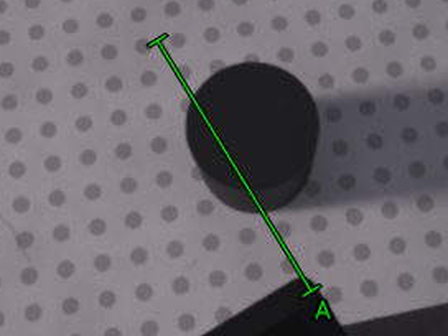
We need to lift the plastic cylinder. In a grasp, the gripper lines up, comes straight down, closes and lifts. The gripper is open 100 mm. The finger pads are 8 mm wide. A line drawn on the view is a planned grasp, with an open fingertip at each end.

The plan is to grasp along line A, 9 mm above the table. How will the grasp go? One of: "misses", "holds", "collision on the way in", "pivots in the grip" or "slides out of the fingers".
holds
